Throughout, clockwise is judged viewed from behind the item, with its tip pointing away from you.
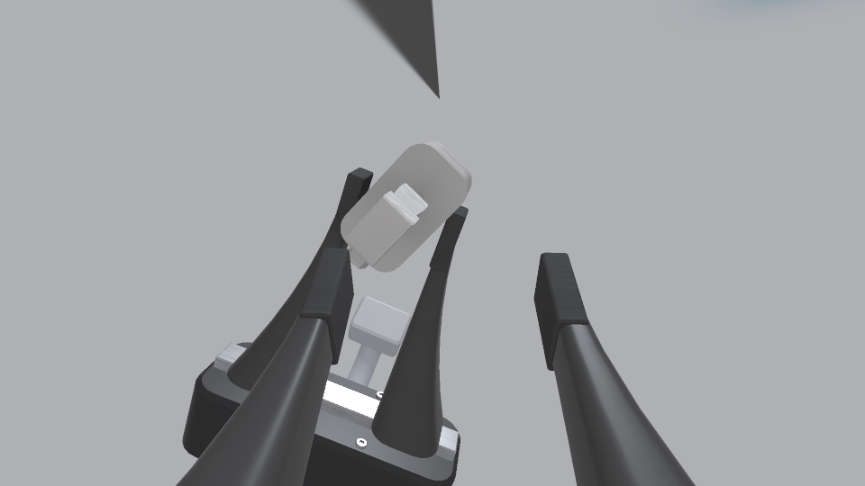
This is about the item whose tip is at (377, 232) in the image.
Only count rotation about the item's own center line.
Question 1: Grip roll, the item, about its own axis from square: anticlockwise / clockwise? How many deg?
24° anticlockwise
